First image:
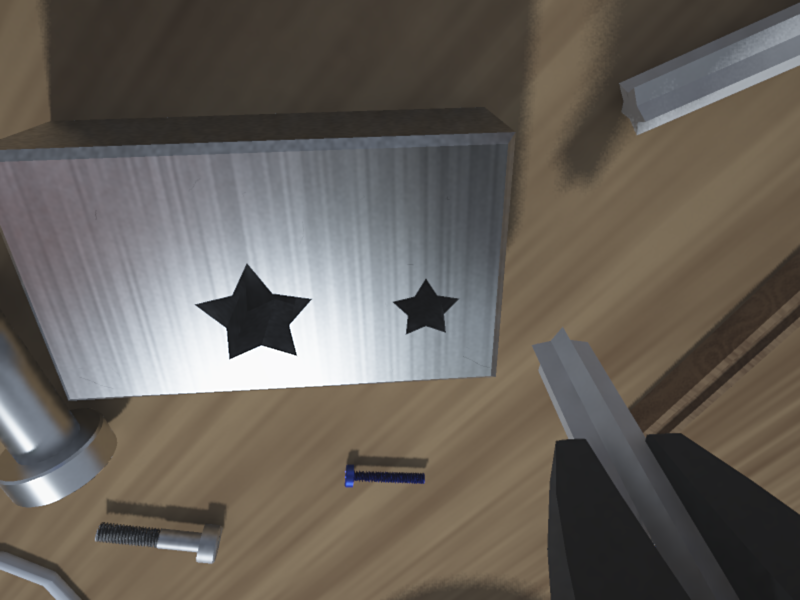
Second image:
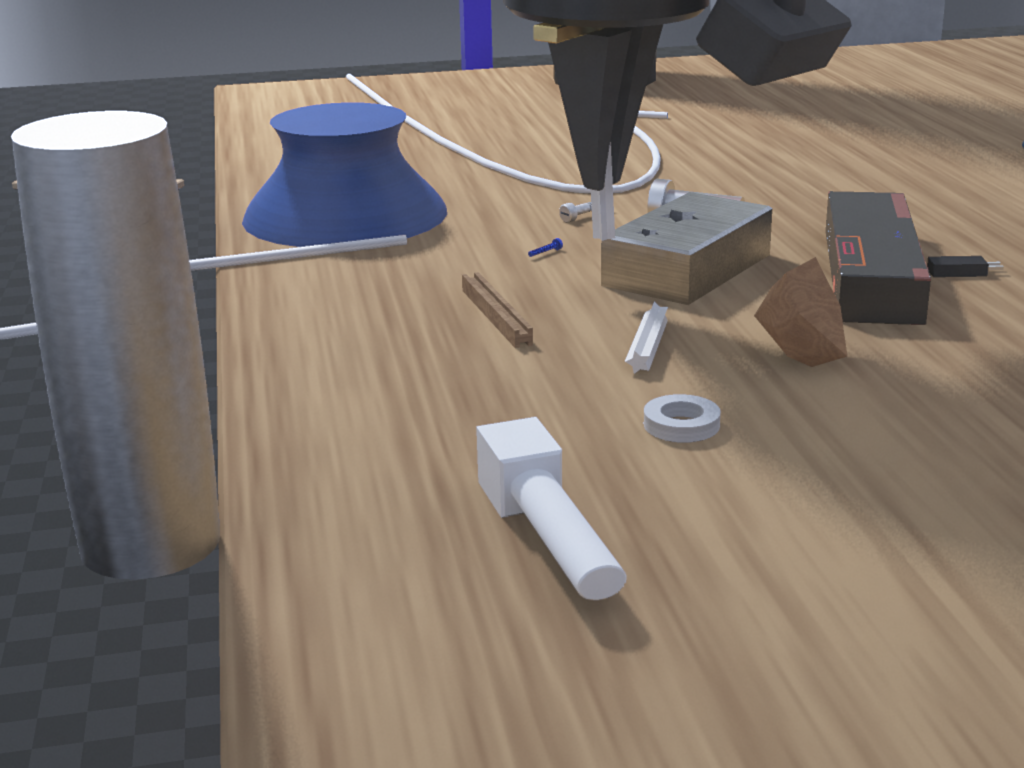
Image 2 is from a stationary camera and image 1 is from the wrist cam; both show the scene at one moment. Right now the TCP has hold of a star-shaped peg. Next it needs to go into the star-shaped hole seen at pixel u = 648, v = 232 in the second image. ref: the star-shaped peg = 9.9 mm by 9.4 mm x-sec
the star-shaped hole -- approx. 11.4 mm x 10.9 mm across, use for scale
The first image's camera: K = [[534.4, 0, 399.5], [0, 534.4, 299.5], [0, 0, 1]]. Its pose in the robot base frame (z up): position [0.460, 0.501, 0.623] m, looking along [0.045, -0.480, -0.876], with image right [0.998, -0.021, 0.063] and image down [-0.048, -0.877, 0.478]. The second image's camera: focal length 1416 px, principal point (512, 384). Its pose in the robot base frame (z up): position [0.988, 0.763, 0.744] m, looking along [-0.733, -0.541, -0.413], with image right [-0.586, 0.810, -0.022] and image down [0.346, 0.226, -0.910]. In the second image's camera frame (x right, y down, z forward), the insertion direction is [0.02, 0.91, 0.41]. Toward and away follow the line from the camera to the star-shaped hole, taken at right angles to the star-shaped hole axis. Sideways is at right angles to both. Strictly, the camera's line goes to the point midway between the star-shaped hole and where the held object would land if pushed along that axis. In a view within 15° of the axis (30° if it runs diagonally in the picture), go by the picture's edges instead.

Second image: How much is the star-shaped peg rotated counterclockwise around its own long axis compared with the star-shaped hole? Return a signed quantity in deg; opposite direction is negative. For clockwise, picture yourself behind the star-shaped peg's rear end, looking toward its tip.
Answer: 0.0
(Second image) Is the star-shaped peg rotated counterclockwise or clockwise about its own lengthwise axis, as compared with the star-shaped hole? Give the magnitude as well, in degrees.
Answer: 0.0°
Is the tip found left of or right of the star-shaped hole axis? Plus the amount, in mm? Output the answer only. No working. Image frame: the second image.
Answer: 19 mm left
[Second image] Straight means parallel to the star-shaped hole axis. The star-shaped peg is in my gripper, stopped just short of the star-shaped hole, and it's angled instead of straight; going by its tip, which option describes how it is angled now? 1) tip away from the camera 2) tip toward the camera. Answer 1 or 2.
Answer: 2
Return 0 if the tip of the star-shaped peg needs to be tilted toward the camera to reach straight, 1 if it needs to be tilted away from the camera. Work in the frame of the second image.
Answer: 1
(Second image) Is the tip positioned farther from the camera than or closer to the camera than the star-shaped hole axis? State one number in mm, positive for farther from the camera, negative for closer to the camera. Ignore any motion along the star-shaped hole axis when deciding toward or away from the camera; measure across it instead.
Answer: -15
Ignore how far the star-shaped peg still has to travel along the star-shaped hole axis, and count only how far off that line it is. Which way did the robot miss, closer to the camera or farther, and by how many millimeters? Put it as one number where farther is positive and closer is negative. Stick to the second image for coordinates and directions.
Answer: -15 mm
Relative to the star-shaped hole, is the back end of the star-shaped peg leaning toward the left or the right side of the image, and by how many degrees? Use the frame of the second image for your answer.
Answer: Toward the left side, 3.2 degrees
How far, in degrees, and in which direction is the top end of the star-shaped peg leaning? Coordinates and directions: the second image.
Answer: 3.2° to the left
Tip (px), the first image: (558, 350)
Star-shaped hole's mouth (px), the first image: (425, 309)
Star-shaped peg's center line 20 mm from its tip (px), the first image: (602, 436)
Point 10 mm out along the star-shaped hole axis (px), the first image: (432, 341)
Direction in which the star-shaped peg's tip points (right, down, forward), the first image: [-0.07, -0.53, 0.84]
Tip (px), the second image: (605, 237)
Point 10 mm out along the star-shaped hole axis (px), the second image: (648, 210)
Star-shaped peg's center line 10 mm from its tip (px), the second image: (604, 215)
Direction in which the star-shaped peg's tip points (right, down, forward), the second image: [0.08, 0.92, 0.38]
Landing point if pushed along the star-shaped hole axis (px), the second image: (605, 243)
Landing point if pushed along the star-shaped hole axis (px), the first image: (553, 342)
